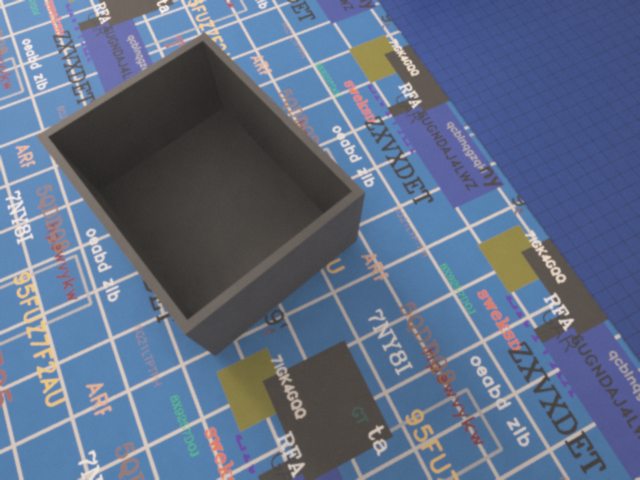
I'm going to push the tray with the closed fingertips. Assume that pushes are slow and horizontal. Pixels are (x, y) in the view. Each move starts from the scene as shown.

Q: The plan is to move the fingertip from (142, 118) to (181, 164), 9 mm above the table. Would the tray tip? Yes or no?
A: No

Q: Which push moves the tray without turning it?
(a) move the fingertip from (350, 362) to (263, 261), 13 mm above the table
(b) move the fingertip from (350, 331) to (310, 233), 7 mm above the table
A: (a)

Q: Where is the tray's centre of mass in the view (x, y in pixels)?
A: (212, 198)

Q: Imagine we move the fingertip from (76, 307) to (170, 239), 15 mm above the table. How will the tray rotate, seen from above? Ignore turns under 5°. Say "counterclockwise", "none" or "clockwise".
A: none

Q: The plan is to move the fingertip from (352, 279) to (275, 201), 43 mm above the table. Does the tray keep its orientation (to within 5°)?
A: No.

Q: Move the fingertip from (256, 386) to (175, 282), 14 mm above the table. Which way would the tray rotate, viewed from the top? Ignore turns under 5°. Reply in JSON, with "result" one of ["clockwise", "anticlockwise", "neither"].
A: {"result": "clockwise"}

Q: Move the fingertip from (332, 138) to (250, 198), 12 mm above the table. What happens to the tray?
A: It slides, and turns clockwise by about 10° (seen from above).

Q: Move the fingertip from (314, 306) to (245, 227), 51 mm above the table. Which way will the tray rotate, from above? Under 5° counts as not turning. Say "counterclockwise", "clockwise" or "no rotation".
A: no rotation
